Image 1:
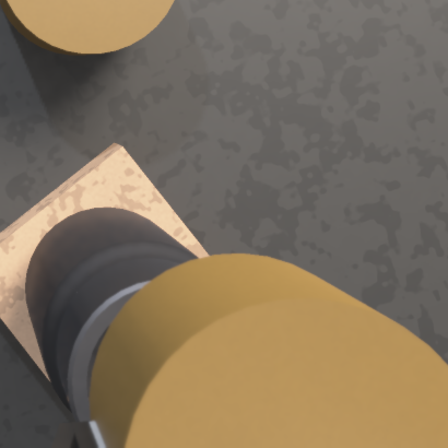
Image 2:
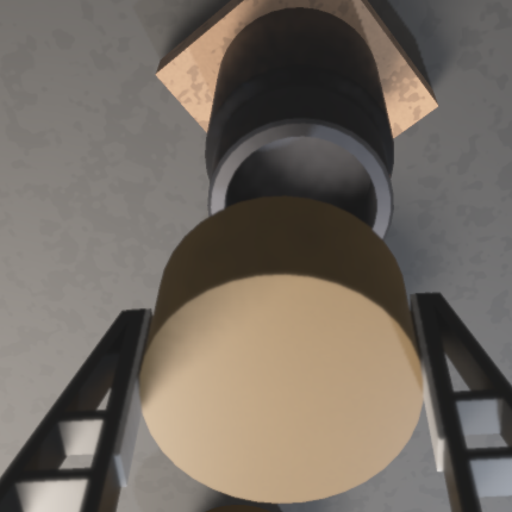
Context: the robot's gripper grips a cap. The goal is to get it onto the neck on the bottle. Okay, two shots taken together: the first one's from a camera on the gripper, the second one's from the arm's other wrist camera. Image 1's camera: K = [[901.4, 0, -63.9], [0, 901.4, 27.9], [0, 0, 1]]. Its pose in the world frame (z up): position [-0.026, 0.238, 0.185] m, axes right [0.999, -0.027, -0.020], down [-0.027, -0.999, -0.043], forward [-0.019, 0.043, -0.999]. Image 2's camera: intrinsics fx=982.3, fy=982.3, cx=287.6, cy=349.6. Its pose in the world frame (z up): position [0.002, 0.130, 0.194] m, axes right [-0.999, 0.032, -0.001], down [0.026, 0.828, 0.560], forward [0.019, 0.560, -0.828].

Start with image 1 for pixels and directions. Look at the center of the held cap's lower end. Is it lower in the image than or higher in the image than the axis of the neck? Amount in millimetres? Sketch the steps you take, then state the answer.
Leading end at (238, 402), neck at (171, 384)
Gap along the axis ≈ 20.1 mm
Pushed straight on, it lands at (191, 347)
Its miss has a component of 37.3 px up in the image
Scale that way ≈ 7.55 px/mm
Offset = 37.3 / 7.55 = 4.9 mm
Answer: 4.9 mm higher

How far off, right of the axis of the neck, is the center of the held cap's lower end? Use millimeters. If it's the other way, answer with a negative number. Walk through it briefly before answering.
Leading end at (238, 402), neck at (171, 384)
Gap along the axis ≈ 20.1 mm
Pushed straight on, it lands at (191, 347)
Its miss has a component of 19.8 px right
Scale that way ≈ 7.47 px/mm
Offset = 19.8 / 7.47 = 2.7 mm
Answer: 2.7
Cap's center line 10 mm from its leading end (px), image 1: (269, 439)
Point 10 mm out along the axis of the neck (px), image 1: (191, 412)
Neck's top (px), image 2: (300, 209)
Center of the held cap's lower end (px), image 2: (282, 308)
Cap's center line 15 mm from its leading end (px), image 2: (281, 373)
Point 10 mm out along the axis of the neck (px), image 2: (301, 240)
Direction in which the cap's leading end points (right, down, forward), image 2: [0.00, -0.56, 0.83]
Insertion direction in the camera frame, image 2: [0.00, -0.56, 0.83]
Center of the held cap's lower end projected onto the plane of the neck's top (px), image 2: (283, 238)

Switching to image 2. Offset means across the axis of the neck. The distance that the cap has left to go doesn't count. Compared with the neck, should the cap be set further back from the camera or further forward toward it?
Further forward

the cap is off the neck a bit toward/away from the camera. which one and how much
away, 4.9 mm
